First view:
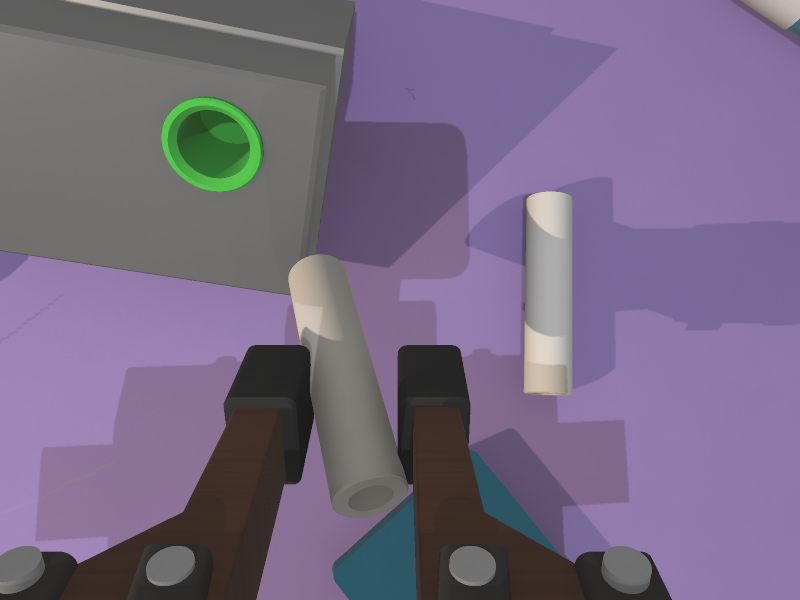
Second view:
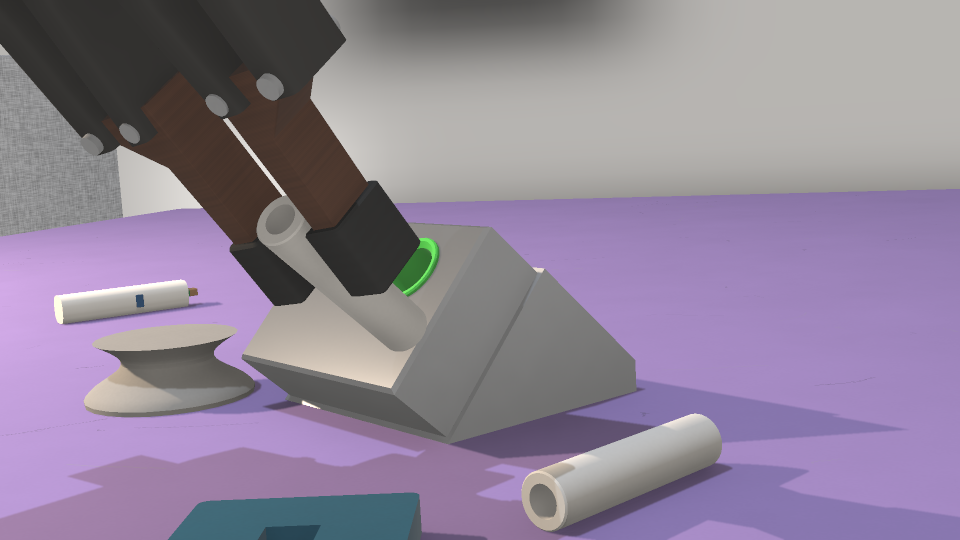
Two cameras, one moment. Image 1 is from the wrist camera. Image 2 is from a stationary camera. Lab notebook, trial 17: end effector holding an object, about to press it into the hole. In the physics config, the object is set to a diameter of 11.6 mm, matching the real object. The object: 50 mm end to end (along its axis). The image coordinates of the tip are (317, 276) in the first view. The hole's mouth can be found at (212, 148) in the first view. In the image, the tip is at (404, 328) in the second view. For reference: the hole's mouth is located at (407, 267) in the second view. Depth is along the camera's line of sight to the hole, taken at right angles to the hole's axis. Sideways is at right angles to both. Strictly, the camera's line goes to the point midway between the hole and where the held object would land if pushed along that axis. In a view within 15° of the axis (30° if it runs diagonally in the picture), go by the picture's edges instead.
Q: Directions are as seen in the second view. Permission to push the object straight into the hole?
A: Not yet. Swing the object's tail end 16° away from the camera, pivoting on its tip. Shift the object 11.4 mm up in the image and 28.6 mm away from the camera. Then guide it straight in.
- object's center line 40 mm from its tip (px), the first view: (357, 441)
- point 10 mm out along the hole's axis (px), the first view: (198, 171)
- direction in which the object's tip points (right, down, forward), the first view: [-0.25, -0.67, 0.70]
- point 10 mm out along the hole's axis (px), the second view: (381, 243)
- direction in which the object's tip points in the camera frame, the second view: [0.44, 0.47, 0.77]
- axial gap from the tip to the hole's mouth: 7.2 mm
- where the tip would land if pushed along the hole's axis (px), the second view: (424, 345)
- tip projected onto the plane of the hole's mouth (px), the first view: (320, 257)
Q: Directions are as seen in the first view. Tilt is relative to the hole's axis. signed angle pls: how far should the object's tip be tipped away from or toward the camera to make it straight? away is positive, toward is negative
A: +2°
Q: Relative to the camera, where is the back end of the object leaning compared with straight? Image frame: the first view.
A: Away from the camera
